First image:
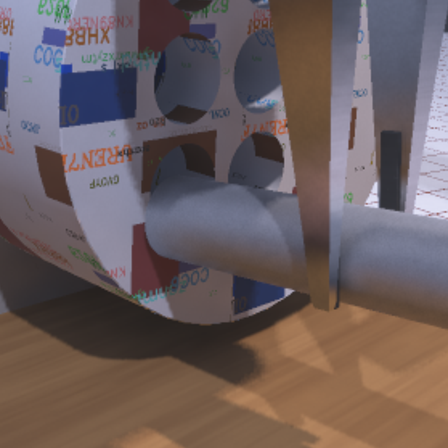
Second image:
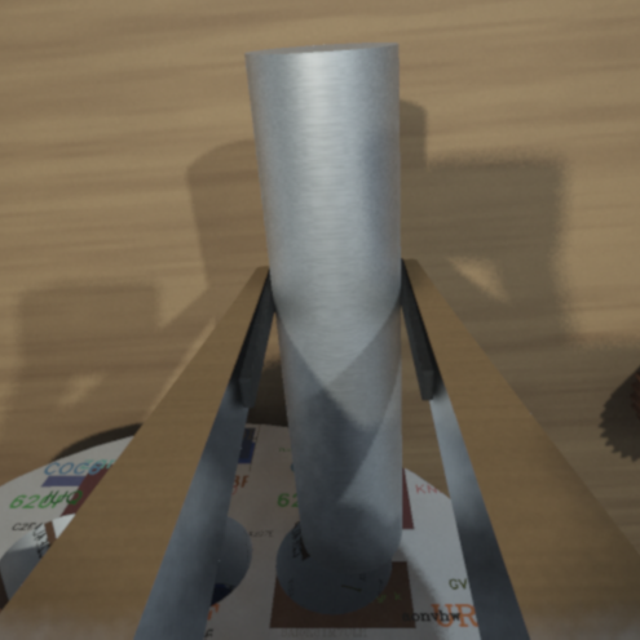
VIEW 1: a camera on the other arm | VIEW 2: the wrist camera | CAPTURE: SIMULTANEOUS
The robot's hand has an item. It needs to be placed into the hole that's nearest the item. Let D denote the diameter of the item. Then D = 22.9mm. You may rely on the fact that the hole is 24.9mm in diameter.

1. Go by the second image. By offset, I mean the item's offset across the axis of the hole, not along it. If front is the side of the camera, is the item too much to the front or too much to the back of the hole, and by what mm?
Too much to the back, 7.2 mm.
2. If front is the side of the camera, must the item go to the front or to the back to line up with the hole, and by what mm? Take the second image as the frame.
To the front, 7.2 mm.
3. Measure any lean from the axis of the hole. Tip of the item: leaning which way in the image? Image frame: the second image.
Right
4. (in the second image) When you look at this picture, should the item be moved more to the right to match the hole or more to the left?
left
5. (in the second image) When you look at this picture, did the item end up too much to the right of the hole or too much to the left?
right
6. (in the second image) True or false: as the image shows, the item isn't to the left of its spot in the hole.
True
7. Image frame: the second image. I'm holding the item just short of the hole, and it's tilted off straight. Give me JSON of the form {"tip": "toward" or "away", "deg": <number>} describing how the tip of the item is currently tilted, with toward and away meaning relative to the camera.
{"tip": "away", "deg": 5}
